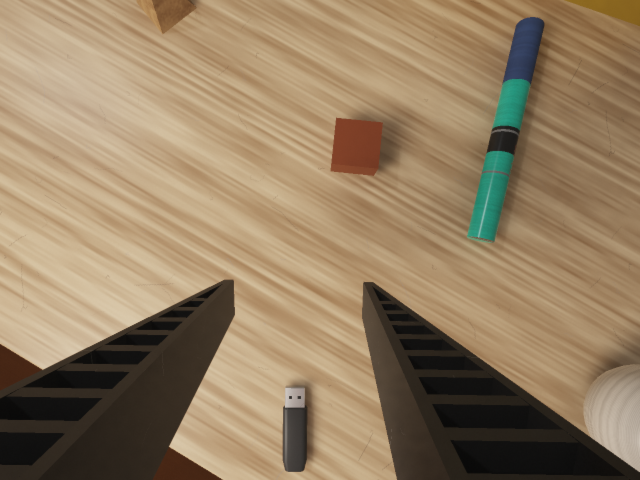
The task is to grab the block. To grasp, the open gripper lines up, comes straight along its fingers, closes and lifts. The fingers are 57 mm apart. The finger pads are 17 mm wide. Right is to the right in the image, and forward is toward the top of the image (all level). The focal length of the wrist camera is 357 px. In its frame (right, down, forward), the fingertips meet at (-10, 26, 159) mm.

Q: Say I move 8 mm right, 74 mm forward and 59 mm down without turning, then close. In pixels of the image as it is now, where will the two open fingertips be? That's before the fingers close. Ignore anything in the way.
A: (271, 167) and (363, 168)

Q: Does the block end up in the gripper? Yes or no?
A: No

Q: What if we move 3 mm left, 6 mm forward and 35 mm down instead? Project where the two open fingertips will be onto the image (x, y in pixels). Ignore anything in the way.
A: (244, 278) and (349, 280)

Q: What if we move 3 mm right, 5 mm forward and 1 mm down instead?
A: (242, 286) and (369, 288)

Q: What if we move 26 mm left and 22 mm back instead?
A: (175, 348) and (304, 350)

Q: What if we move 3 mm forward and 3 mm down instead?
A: (236, 289) and (361, 291)

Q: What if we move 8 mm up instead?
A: (229, 299) and (364, 301)

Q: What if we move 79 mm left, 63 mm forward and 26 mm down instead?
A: (98, 170) and (206, 172)

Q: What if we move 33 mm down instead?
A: (249, 290) and (355, 292)
